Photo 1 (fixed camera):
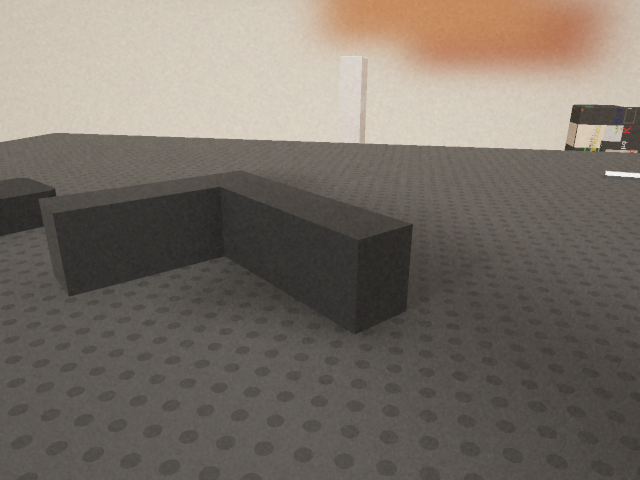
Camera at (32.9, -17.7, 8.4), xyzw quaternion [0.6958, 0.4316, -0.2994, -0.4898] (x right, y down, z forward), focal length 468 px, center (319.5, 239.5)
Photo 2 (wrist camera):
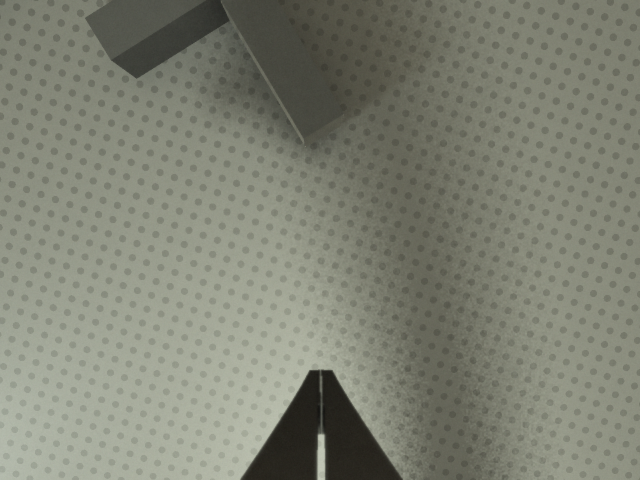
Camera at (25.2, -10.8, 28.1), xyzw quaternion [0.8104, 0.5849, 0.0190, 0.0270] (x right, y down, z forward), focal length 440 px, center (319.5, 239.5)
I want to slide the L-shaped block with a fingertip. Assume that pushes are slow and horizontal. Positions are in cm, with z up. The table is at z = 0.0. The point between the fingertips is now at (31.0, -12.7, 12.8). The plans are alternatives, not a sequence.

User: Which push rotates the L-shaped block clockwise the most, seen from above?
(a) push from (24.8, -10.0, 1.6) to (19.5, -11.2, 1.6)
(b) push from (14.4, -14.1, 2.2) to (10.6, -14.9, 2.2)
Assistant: (b)

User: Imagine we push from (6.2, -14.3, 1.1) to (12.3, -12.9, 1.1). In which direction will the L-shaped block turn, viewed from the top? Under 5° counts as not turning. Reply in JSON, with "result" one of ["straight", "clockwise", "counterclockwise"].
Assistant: {"result": "straight"}

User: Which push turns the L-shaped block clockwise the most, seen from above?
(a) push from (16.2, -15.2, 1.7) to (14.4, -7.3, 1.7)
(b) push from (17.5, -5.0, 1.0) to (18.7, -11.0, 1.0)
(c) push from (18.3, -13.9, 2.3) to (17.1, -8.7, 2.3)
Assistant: (b)

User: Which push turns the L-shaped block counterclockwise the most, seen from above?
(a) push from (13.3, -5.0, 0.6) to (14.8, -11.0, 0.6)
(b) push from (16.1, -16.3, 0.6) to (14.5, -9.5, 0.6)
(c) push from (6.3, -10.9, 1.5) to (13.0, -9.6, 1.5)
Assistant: (b)
